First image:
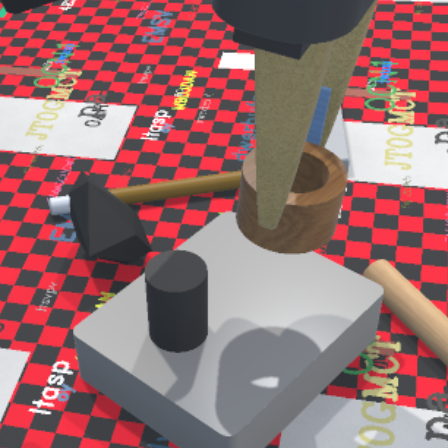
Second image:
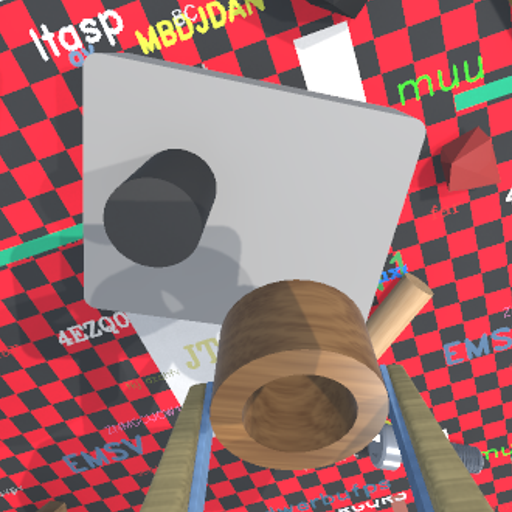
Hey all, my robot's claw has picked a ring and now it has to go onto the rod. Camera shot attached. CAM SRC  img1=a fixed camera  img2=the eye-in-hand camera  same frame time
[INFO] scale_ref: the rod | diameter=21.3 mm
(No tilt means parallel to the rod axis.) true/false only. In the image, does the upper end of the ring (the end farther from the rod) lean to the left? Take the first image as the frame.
false

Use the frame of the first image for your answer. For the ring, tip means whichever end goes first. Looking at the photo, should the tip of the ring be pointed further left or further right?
It should be pointed further right.

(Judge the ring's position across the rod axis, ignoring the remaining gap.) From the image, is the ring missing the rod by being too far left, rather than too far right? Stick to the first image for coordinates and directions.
No

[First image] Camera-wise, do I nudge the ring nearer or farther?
nearer

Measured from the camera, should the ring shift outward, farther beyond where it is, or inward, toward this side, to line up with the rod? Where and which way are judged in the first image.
Inward

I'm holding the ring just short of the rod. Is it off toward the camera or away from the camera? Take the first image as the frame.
It's off away from the camera.

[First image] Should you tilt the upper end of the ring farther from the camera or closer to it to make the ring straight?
farther

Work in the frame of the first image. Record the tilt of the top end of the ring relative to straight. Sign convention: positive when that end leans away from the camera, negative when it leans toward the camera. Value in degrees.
-2°
